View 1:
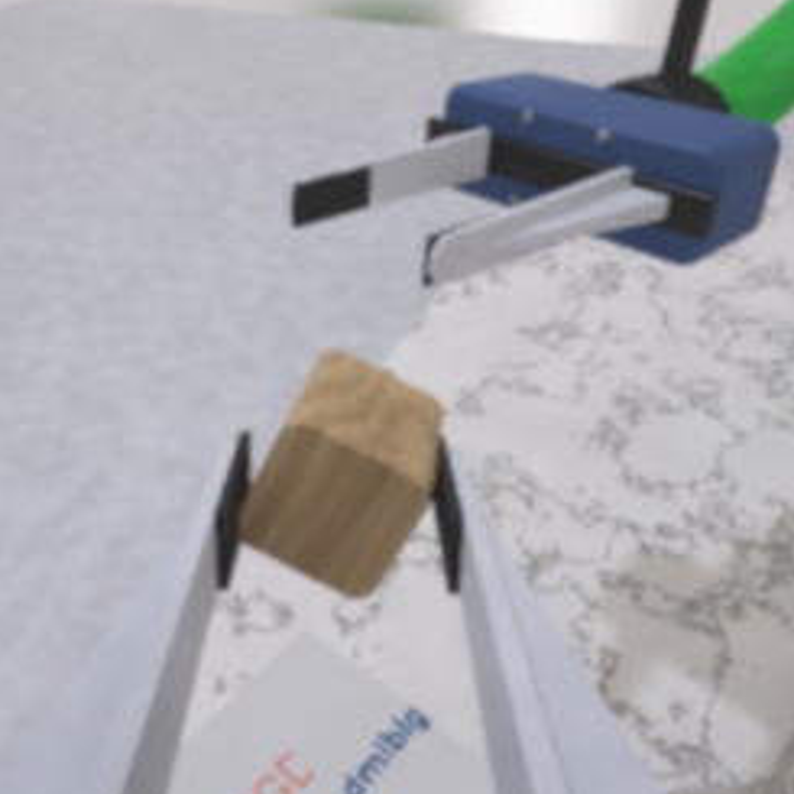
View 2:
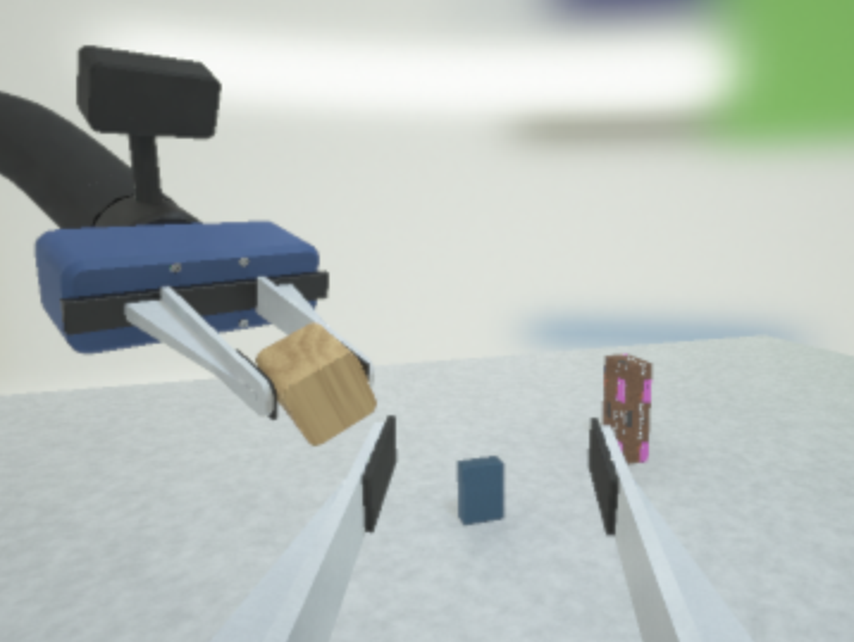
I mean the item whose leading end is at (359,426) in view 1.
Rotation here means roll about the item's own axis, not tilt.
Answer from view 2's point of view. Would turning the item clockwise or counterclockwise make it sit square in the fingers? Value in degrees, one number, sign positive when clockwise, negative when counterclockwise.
25

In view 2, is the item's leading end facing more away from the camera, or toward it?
Toward

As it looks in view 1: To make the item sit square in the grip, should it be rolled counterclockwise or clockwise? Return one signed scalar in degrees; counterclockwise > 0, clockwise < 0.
25

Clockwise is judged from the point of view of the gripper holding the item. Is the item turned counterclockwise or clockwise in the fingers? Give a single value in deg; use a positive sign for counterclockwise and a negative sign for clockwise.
-25
